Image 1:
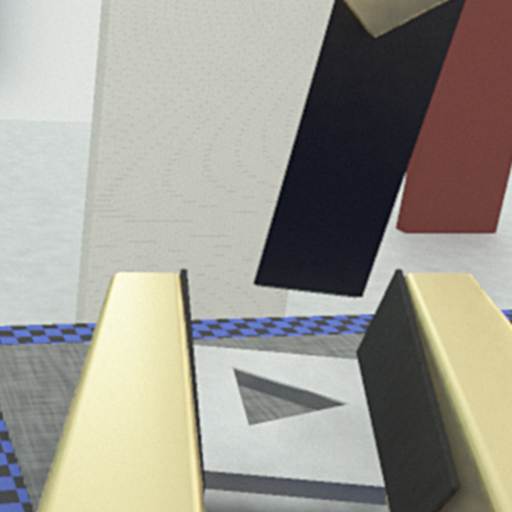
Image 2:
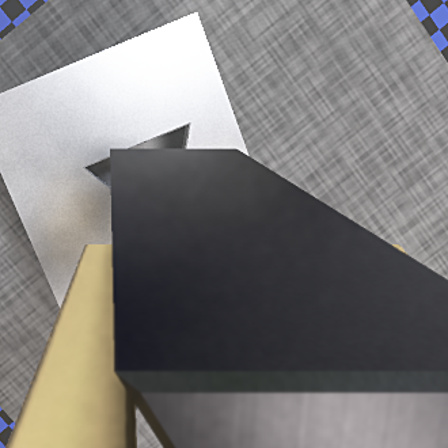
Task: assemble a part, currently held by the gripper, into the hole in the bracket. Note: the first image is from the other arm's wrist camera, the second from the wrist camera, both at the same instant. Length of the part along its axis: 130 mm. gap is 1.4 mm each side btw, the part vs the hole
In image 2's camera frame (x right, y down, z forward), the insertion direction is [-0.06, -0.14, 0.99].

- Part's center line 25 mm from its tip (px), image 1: (318, 208)
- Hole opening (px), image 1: (276, 397)
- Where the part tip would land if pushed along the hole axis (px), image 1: (277, 395)
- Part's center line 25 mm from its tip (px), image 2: (181, 202)
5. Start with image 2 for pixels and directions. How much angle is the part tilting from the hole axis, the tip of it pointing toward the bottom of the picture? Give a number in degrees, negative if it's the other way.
-8
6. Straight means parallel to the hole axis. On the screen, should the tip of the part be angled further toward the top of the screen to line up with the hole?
No
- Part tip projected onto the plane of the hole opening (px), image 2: (152, 176)
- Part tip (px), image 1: (297, 278)
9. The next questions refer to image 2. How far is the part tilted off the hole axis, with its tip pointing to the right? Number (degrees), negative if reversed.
3
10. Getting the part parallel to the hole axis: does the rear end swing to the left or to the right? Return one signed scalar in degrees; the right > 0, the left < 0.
3
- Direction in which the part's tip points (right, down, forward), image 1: [-0.17, 0.90, 0.41]
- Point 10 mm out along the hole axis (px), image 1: (281, 370)
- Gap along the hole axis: 43 mm
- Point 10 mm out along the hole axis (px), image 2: (152, 177)
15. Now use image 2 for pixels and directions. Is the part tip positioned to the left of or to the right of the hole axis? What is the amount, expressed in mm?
1 mm right
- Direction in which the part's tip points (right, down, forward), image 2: [0.00, -0.27, 0.96]
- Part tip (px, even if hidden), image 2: (171, 183)
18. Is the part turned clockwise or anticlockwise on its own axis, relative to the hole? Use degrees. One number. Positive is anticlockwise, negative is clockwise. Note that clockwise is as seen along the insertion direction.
-22
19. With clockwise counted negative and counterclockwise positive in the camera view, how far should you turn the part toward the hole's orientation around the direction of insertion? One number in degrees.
+22°
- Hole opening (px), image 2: (148, 176)
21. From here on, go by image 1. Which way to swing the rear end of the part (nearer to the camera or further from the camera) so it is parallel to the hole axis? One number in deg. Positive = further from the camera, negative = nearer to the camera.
5
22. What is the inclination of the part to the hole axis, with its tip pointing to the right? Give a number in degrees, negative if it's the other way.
-7
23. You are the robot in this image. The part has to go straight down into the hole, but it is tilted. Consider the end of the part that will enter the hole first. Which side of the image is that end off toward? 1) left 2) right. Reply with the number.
1
